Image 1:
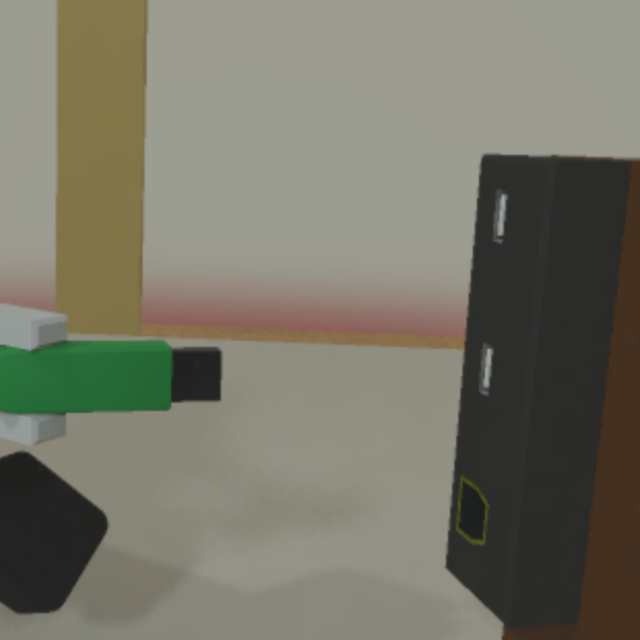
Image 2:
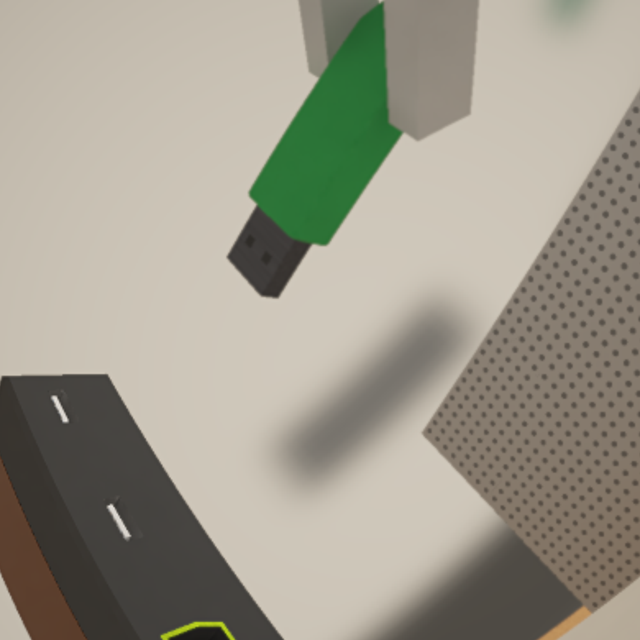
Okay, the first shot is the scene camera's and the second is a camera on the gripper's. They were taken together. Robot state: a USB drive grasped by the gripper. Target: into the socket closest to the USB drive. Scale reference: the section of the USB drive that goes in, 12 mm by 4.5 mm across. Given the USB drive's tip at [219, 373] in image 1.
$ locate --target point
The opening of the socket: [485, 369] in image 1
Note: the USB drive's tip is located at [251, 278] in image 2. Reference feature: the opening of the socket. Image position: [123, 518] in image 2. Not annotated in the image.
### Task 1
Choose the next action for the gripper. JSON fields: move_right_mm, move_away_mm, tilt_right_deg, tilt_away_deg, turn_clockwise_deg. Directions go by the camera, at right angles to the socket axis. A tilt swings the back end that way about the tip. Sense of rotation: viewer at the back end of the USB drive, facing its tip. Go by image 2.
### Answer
{"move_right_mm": 0.0, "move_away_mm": 0.2, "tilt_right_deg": 0, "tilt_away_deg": 0, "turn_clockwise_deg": 0}
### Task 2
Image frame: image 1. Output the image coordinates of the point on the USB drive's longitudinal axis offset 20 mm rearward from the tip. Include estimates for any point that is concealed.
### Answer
[133, 375]
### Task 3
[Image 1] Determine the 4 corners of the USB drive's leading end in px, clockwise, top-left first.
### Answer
[218, 346], [222, 350], [220, 401], [216, 396]
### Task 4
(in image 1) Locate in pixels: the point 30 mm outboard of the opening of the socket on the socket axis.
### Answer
[371, 370]
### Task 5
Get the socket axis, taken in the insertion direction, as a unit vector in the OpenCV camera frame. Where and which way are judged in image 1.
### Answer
[0.97, -0.02, 0.25]
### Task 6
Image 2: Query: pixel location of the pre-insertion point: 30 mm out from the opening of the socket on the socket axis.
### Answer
[167, 428]
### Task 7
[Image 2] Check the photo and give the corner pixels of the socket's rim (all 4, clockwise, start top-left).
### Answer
[102, 499], [120, 495], [144, 537], [126, 541]
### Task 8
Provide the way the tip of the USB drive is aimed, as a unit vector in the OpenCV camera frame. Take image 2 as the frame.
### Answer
[-0.55, 0.74, 0.38]
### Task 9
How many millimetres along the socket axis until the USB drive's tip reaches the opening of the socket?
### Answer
67.3 mm
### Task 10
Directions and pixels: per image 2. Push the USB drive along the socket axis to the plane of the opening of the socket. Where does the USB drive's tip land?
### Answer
[122, 518]
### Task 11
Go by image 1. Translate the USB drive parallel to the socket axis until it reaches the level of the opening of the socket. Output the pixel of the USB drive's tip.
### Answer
[485, 369]
